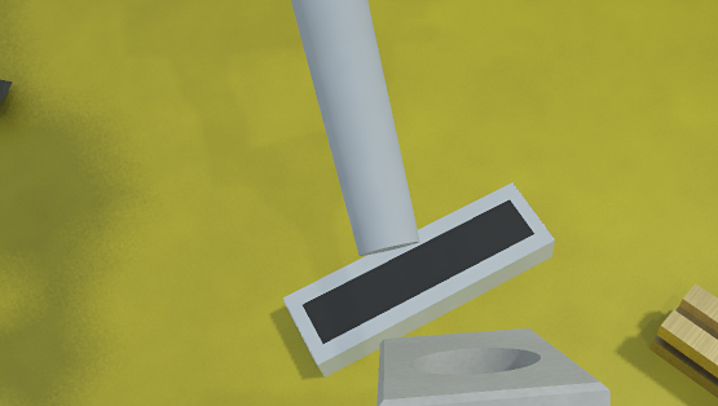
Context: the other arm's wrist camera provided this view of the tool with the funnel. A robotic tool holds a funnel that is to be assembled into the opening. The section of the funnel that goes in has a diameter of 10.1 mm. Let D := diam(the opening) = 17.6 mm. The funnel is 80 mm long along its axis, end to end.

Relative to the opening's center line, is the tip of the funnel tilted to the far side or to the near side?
near side
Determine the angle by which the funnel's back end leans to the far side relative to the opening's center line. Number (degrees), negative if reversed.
5.1
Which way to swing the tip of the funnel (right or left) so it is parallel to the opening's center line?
left
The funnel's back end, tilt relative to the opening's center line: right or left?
left
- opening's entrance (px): [474, 360]
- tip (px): [389, 248]
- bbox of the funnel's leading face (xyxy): [359, 241, 419, 255]
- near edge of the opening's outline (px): [479, 373]
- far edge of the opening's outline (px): [471, 348]
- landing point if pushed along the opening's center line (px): [397, 365]
